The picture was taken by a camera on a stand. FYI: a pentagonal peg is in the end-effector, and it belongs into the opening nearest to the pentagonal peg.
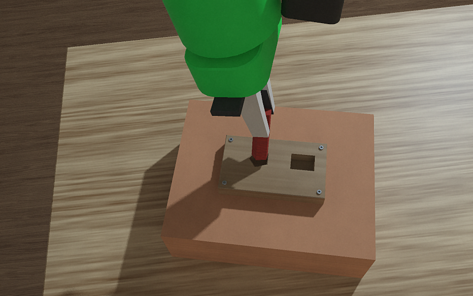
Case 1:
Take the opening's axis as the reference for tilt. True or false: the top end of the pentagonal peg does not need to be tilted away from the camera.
True
